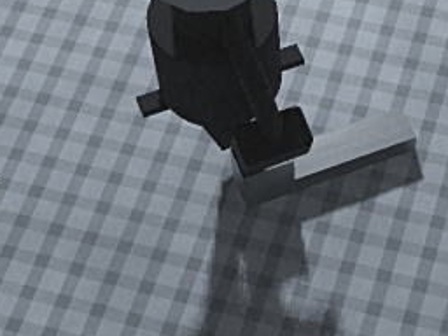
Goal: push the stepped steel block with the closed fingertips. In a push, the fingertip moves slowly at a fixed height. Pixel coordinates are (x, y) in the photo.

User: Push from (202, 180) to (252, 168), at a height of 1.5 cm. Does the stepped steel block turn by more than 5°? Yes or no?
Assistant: No
